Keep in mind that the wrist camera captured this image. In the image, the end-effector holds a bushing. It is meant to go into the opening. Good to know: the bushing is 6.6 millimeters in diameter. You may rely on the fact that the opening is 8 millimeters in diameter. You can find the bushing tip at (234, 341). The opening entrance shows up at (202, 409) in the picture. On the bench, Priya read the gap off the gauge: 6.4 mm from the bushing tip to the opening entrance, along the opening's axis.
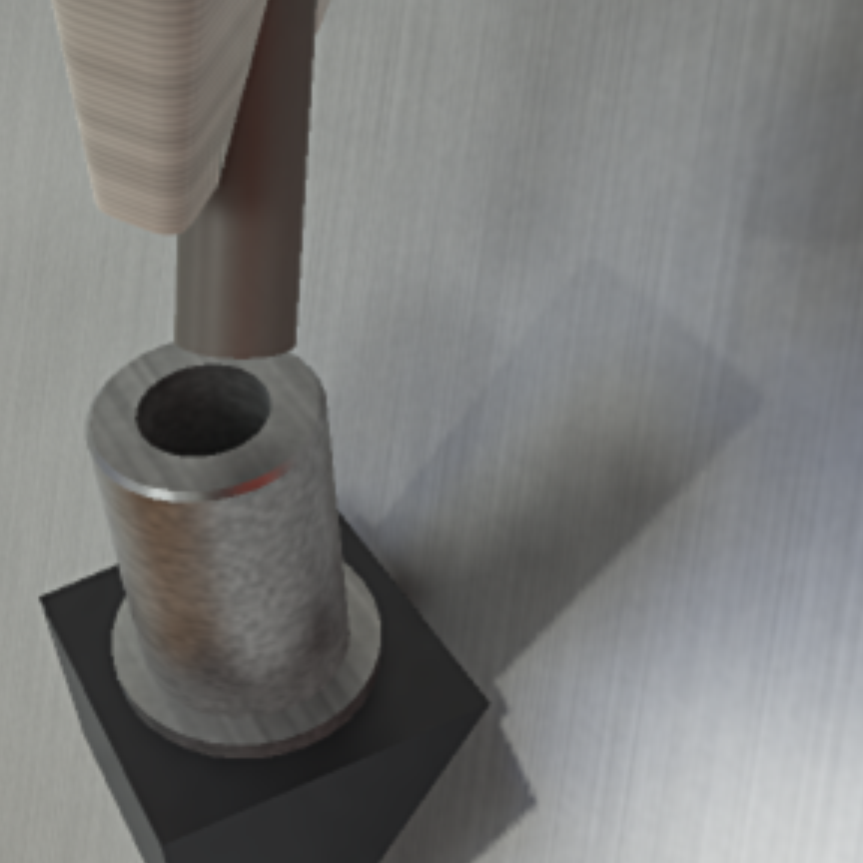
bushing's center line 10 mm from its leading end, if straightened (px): (211, 188)
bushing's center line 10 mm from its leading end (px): (243, 156)
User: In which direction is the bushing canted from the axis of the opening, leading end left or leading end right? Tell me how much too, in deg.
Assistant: left, 11°
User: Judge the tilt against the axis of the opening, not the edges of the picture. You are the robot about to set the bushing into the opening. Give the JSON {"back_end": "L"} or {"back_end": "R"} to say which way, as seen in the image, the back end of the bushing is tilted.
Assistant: {"back_end": "R"}
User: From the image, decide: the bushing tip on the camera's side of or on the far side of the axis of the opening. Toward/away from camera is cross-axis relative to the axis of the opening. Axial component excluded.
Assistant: camera's side
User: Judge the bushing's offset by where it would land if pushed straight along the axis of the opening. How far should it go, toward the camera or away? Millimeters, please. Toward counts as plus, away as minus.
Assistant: -2.0 mm
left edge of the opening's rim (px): (135, 420)
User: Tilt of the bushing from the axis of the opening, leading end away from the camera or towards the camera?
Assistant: towards
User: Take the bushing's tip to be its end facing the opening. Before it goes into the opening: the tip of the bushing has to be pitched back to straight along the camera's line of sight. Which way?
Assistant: Away from the lens
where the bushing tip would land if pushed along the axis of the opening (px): (247, 426)
